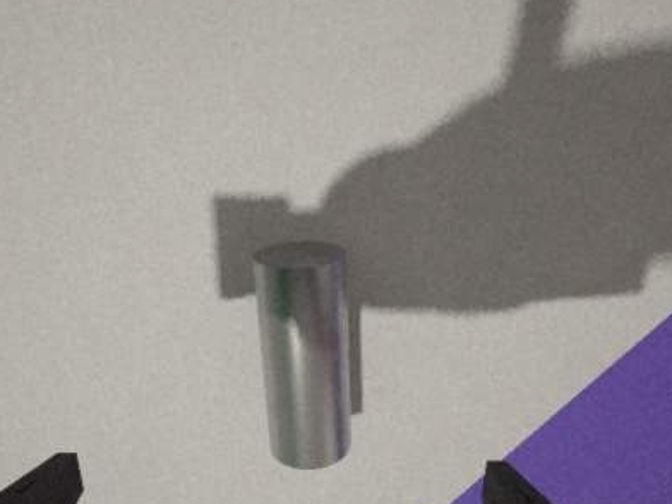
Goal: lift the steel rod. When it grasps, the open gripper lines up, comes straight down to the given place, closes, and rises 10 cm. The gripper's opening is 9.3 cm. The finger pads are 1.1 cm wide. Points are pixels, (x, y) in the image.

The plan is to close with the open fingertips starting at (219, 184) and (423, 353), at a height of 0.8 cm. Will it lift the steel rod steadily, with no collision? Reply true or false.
false
